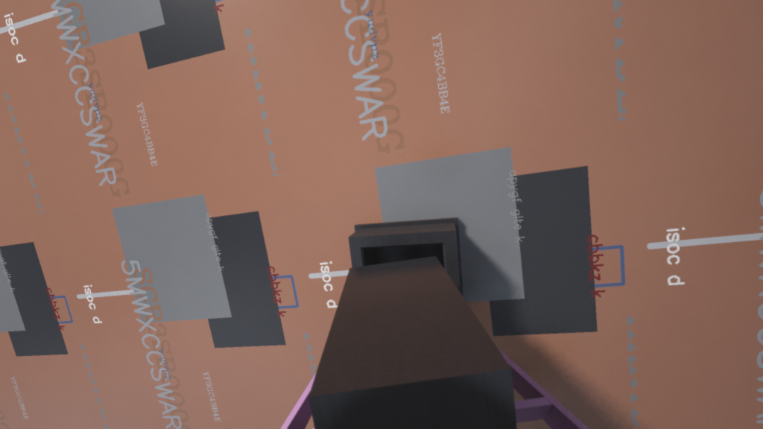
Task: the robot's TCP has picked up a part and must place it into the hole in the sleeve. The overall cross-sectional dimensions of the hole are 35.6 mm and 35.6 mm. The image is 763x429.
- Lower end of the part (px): [398, 302]
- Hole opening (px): [405, 285]
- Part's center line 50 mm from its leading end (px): [410, 386]
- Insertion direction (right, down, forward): [0.17, -0.16, 0.97]
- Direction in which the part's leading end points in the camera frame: [-0.01, -0.14, 0.99]
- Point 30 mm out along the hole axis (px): [396, 317]
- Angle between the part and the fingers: 31°
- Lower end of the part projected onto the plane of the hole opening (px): [401, 290]
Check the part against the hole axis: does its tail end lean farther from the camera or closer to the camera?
Closer
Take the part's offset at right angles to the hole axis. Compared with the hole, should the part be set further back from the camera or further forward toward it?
Further forward
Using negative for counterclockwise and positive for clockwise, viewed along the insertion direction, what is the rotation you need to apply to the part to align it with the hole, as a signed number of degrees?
+2°
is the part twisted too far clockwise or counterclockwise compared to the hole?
counterclockwise
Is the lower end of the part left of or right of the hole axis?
Left
